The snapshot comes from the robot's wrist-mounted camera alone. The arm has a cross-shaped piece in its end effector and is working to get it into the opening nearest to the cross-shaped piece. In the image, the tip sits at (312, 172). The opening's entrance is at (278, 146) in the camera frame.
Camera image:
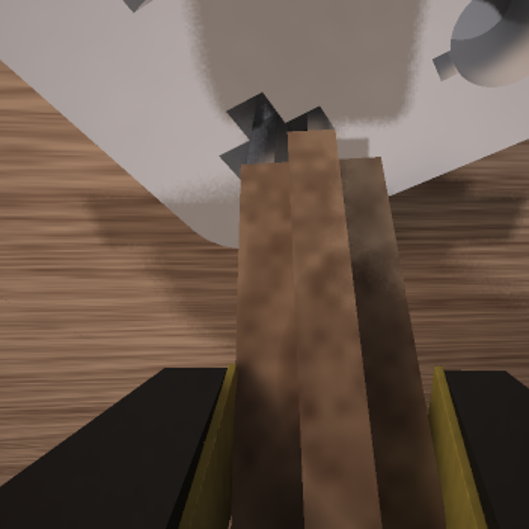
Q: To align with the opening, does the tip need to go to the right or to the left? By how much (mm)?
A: left, 6 mm
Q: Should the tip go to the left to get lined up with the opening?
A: yes
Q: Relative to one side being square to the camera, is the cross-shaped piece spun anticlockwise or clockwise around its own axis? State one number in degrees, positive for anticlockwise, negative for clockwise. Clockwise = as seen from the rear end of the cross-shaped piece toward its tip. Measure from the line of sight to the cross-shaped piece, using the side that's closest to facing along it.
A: -2
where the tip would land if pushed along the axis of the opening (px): (312, 120)
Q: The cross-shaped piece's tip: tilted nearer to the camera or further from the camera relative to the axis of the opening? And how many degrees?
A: nearer, 18°
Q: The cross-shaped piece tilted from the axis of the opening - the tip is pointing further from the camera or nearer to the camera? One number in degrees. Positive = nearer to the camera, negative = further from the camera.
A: 18
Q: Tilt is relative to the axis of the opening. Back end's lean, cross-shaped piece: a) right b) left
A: a
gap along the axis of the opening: 14 mm
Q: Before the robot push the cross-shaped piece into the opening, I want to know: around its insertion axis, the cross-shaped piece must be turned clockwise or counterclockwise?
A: Counterclockwise
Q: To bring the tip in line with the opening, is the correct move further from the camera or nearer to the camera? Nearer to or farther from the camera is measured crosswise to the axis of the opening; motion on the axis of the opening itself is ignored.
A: further
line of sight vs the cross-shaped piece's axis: 57°
